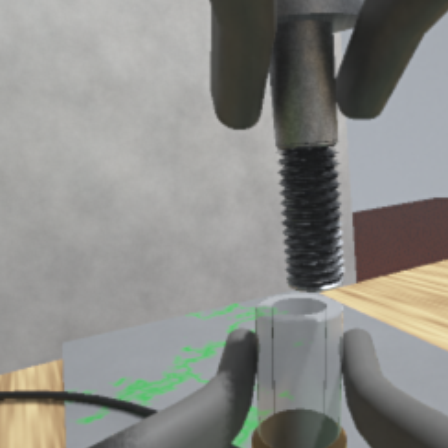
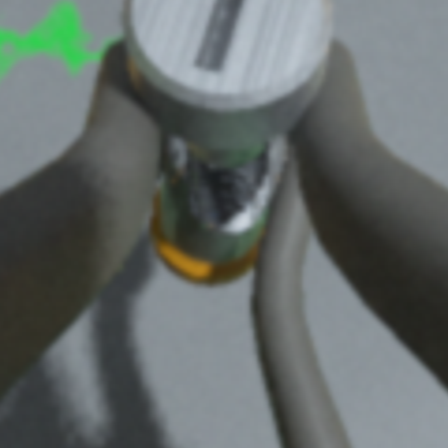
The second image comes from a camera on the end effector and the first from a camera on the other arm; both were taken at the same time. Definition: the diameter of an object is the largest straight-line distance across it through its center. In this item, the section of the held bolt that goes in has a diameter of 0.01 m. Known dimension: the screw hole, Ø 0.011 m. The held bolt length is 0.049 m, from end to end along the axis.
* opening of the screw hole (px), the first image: [299, 305]
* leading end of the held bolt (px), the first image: [315, 283]
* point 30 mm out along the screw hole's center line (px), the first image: [299, 148]
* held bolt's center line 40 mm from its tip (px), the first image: [298, 17]
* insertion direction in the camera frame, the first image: [0.00, 0.95, 0.30]
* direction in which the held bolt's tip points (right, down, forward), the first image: [0.07, 0.94, 0.35]
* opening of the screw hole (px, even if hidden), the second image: [226, 139]
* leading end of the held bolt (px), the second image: [227, 199]
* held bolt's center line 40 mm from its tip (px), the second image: [227, 53]
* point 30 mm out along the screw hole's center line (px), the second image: [247, 32]
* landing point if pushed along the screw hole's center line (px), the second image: [222, 221]
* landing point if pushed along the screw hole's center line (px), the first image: [315, 327]

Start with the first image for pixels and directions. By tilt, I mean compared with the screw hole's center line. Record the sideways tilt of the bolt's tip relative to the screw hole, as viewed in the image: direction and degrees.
Right, 4°

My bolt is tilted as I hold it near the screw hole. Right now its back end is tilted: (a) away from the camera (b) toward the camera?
b

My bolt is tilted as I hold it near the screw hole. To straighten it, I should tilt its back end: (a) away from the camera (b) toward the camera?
a

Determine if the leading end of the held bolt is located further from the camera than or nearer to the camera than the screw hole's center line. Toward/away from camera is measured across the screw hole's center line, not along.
nearer
